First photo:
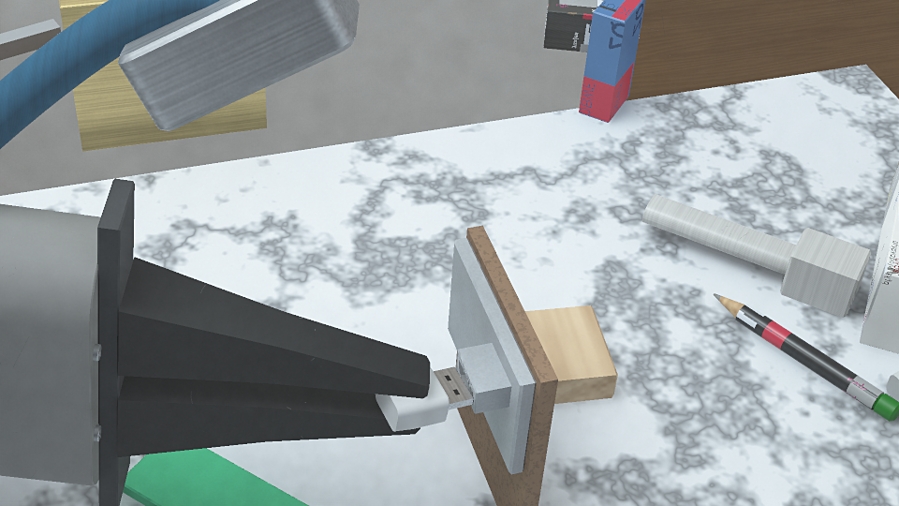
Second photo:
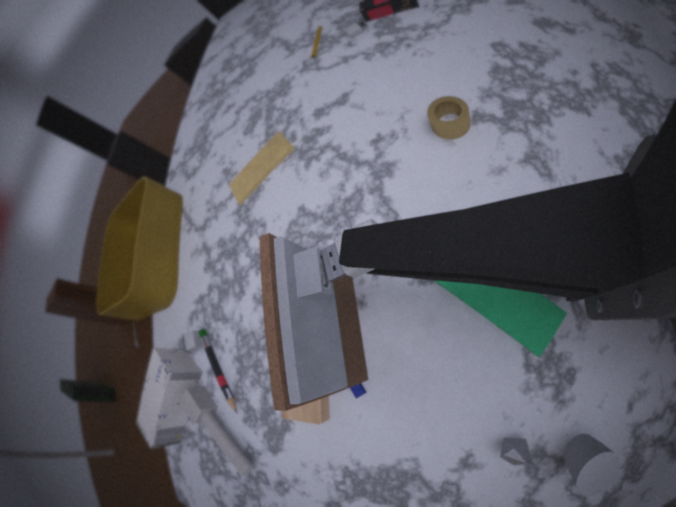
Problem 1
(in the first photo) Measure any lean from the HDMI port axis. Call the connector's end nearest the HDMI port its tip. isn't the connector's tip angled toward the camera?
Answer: no

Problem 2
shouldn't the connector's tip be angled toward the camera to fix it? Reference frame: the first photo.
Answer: yes

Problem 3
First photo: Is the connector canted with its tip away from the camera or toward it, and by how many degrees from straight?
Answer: Tip away from the camera, 10°

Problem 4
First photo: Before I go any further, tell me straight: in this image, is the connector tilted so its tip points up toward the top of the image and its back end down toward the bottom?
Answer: Yes

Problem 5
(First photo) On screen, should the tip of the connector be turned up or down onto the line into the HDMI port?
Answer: down

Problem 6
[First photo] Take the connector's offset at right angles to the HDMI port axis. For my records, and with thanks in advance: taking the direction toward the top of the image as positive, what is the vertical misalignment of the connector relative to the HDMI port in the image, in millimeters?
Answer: -2 mm
